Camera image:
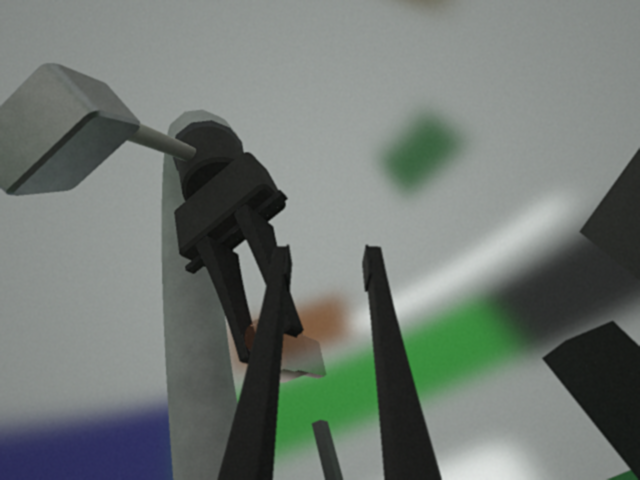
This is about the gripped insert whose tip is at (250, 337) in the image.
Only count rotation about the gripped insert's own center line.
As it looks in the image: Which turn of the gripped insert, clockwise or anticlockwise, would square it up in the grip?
Anticlockwise
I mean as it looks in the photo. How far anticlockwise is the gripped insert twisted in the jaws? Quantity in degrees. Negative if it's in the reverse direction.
-12
